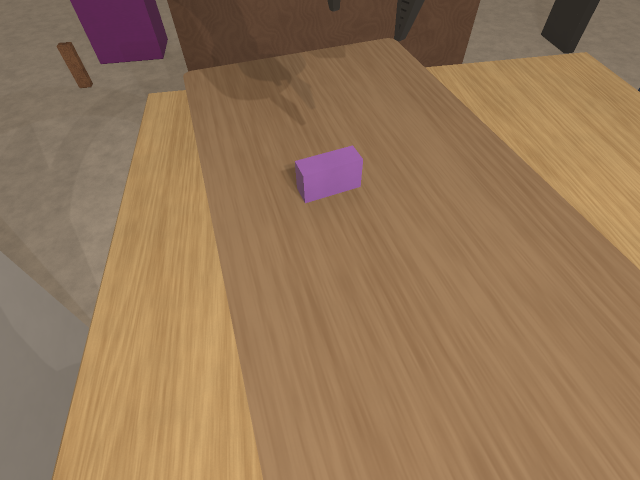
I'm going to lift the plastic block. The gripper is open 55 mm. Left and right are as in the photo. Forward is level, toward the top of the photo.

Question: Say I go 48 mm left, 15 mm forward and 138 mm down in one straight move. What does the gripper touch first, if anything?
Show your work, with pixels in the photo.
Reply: Path of the gripper's tip: [365, 23] to [300, 175]
Height above the table: 130 mm to -7 mm
After 106 mm, a finger hits the plastic block at [335, 164].
Answer: The plastic block
